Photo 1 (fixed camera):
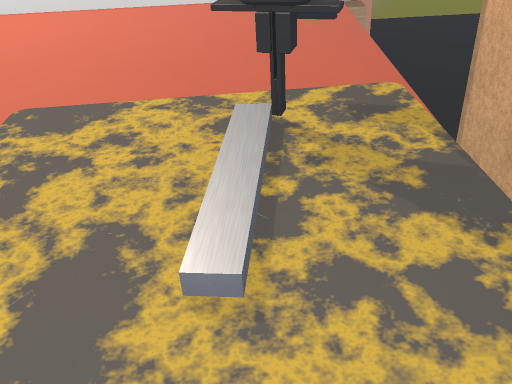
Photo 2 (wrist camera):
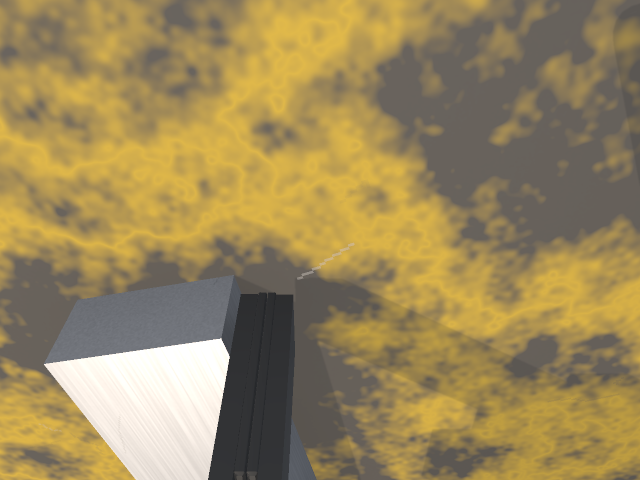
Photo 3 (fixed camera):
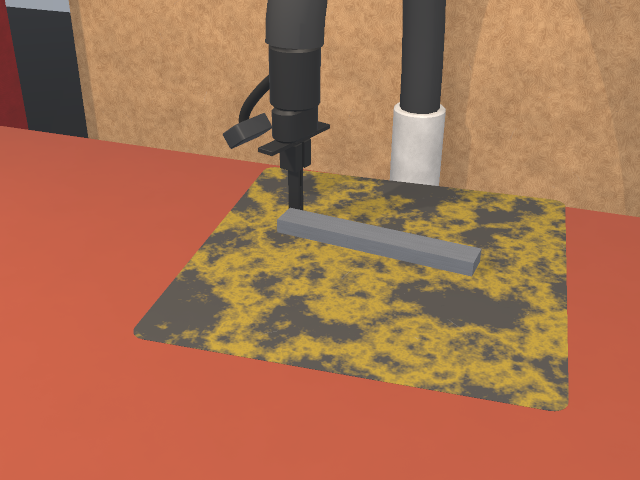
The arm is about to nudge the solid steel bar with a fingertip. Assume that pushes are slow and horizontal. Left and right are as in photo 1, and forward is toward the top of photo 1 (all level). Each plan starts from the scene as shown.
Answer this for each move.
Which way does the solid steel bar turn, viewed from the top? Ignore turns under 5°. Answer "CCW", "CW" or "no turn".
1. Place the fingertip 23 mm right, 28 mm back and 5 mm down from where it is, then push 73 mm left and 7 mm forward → CCW
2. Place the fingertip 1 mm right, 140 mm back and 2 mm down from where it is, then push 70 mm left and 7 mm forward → CW
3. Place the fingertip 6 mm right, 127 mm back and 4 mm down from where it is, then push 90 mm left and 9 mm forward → CW
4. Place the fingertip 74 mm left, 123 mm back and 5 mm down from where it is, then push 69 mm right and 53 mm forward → CW
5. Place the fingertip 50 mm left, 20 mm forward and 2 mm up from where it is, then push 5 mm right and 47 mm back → no turn
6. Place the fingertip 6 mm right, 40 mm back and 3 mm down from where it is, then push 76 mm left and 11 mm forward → CCW
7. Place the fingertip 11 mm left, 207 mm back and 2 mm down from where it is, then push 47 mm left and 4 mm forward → CW
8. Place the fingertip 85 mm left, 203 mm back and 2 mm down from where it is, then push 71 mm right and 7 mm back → CCW
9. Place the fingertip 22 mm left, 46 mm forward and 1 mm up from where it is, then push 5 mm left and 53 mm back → no turn
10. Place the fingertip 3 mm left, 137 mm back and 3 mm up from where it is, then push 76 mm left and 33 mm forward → CW
